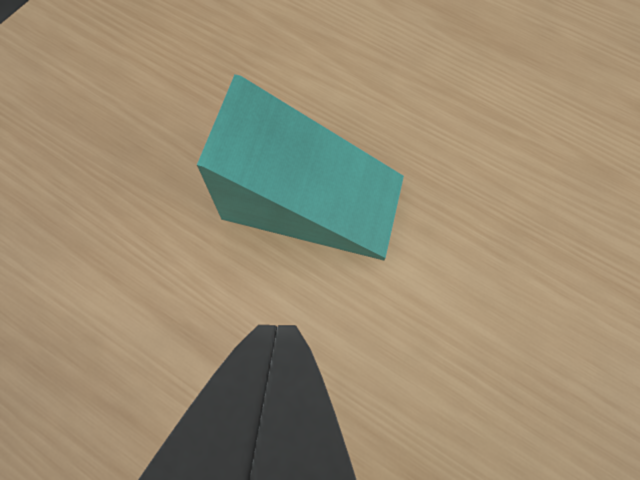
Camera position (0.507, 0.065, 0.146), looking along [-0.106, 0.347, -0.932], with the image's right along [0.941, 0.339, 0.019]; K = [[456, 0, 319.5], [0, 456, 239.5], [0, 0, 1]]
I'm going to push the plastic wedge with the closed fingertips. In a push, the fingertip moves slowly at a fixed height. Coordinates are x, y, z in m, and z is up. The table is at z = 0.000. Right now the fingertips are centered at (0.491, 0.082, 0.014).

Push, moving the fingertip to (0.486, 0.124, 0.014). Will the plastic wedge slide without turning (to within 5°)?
No.

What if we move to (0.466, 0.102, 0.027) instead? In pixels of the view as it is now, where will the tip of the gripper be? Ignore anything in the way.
(219, 231)

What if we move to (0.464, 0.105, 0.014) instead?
(223, 236)

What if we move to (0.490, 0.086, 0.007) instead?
(281, 325)

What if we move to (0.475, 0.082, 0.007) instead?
(232, 322)

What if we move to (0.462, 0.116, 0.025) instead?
(227, 186)
